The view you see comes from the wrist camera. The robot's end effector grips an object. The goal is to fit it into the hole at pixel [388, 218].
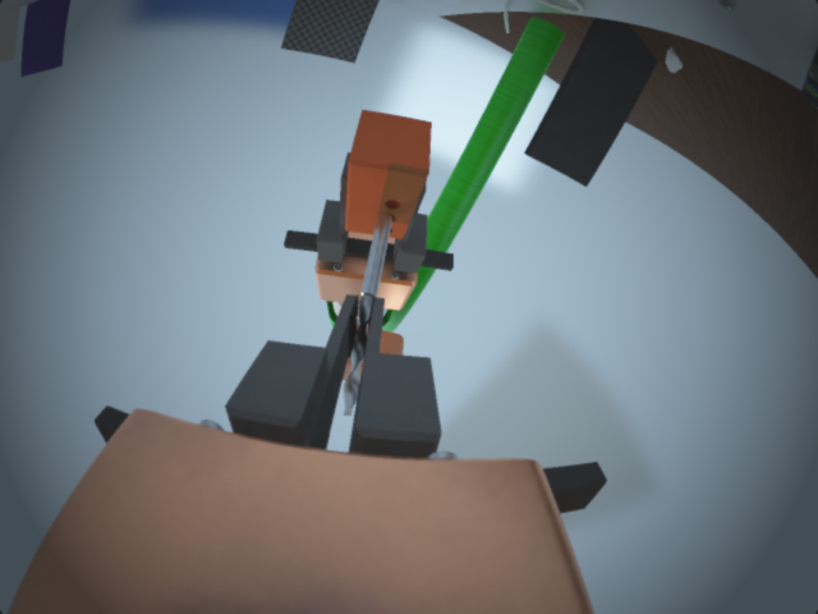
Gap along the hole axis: 1.3 mm
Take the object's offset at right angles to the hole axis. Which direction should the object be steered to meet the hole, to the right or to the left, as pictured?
It should be steered to the right.
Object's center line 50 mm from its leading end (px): x=360, y=342
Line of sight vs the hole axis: 57°
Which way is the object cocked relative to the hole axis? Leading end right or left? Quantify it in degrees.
Right, 4°
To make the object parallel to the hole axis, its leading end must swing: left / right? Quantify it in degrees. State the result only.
Left, 4°
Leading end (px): x=385, y=216
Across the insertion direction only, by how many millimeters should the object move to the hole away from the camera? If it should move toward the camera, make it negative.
+3.2 mm
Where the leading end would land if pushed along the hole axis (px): x=385, y=213
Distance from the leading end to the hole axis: 3.5 mm
